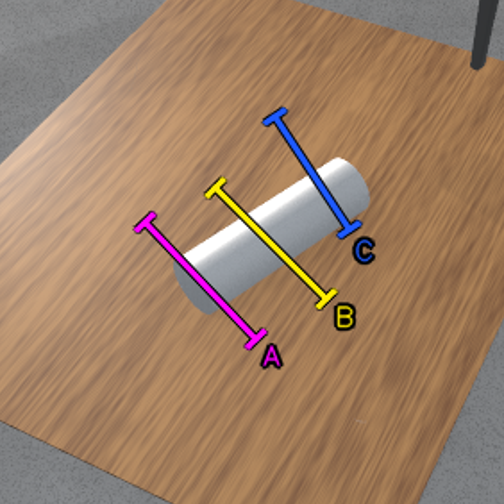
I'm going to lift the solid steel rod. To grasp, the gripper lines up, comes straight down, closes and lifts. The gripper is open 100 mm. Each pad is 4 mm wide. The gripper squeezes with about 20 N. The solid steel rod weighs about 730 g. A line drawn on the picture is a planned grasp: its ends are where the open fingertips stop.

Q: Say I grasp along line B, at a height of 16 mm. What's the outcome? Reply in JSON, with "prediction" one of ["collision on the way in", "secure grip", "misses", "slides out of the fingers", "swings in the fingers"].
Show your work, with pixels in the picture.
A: Open fingertips: (215, 187) and (326, 298)
Way in: clear.
The fingers overlap it by 17 mm from their tips.
Width at the pads: 32 mm
Once gripped, the pads press on it about 5° from head-on.
Weight: about 730 g
Center of mass: (274, 233), 5 mm horizontally from the middle of where it's gripped
The pads can hold that.
Answer: {"prediction": "secure grip"}
